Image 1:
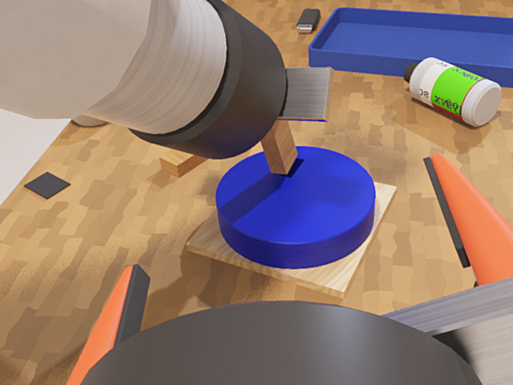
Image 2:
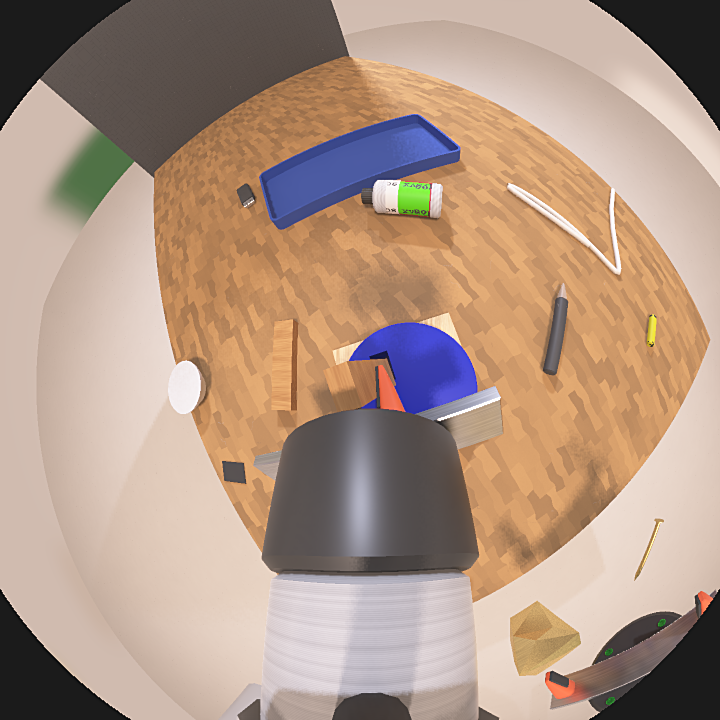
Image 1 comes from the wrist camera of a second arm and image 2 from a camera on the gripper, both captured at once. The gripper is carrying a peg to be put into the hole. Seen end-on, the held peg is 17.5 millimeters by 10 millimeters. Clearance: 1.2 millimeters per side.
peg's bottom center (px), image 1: [284, 163]
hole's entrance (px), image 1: [288, 166]
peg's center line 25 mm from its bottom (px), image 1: [273, 129]
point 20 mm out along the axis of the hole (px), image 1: [287, 137]
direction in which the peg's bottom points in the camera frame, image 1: [0.27, 0.72, 0.64]
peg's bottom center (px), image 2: [384, 374]
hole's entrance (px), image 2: [382, 367]
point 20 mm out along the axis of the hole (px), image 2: [378, 362]
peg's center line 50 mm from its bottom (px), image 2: [360, 382]
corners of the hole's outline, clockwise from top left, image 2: [369, 356], [386, 350], [395, 379], [377, 384]
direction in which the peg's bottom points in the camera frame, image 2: [0.30, -0.02, 0.95]
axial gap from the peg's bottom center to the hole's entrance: 5.8 mm
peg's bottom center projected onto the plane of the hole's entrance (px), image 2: [385, 375]
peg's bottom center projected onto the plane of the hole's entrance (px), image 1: [285, 171]

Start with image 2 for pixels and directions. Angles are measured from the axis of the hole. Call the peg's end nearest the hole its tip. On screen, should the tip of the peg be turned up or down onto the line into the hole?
down

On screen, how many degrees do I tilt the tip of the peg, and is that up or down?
11°, down

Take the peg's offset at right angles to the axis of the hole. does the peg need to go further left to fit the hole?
yes

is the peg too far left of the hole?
no

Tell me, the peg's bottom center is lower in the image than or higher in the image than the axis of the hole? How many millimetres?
lower, 5.3 mm

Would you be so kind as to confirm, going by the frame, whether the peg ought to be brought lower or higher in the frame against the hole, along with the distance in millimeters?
Higher, 5.3 mm

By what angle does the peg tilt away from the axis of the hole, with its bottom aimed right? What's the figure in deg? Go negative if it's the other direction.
6

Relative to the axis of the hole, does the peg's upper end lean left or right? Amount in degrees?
left, 6 degrees

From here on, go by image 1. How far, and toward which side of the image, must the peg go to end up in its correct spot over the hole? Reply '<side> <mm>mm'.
right 2.2mm
